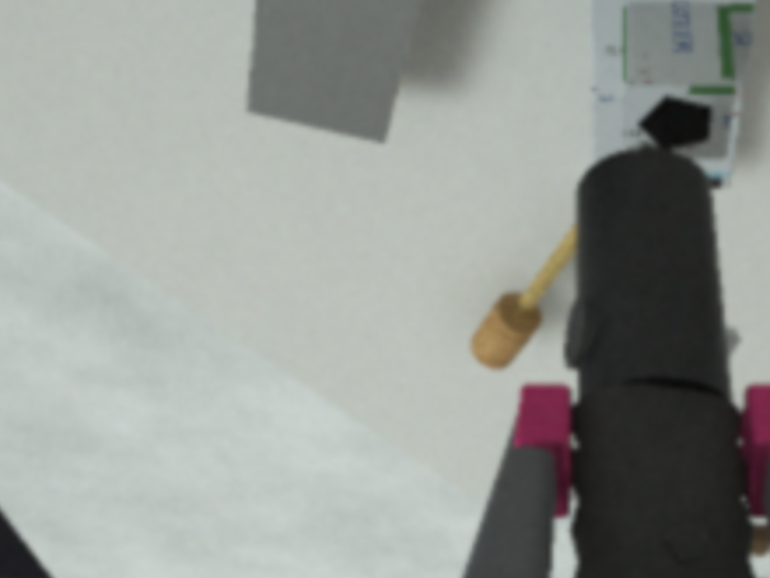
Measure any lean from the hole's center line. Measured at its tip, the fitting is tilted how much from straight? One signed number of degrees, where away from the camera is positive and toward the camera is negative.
+2°
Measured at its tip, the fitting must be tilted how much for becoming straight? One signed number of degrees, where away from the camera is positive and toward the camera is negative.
-2°
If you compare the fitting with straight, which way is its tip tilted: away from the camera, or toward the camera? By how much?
Away from the camera, 2 degrees
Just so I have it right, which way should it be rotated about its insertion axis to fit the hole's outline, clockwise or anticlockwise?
Anticlockwise
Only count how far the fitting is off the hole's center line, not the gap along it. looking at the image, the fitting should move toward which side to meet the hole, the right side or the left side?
the right side
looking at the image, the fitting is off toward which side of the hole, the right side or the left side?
the left side
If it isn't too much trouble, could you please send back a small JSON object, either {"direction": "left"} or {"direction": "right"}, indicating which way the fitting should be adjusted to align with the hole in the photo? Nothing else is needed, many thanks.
{"direction": "right"}
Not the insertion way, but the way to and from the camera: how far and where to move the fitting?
2 mm closer to the camera
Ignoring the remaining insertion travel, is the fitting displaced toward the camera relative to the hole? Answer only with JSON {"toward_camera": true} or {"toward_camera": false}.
{"toward_camera": false}
